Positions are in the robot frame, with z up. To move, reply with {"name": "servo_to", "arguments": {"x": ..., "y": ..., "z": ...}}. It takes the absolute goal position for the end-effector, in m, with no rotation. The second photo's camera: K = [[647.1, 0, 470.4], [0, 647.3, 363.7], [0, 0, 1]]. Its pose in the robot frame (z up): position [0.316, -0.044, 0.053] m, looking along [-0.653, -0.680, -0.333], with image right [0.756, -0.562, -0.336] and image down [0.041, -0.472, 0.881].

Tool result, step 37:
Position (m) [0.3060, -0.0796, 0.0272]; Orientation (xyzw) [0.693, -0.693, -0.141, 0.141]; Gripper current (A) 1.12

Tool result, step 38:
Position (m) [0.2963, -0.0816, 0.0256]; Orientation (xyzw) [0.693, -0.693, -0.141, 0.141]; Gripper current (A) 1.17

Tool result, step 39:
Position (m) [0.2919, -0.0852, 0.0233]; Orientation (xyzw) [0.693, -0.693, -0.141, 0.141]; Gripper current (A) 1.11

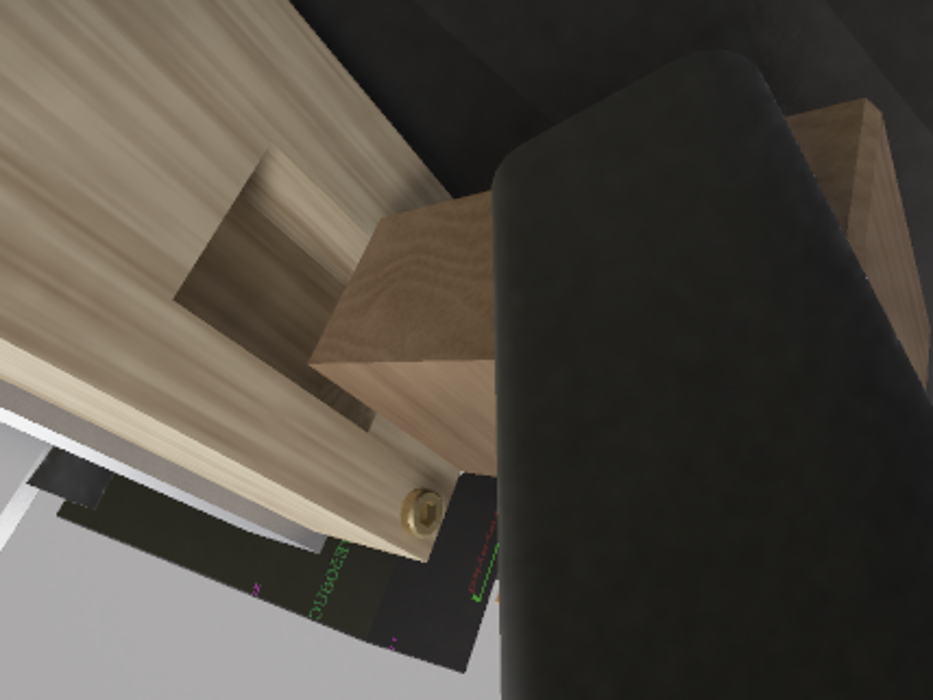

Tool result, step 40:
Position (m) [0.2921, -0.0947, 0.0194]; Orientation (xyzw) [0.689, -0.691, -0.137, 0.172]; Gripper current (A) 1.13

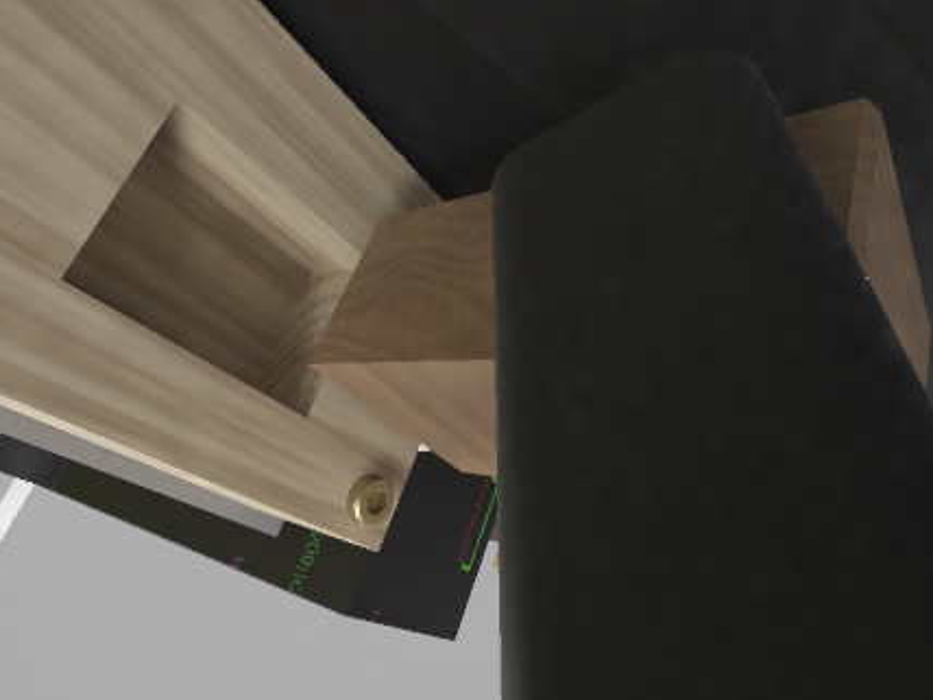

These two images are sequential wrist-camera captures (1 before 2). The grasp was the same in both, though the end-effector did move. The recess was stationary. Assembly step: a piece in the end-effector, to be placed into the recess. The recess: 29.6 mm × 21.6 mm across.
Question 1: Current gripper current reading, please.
1.13 A

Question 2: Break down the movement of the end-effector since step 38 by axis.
[-0.0042, -0.0131, -0.0062]

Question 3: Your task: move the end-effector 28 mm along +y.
{"name": "servo_to", "arguments": {"x": 0.2921, "y": -0.0667, "z": 0.0194}}
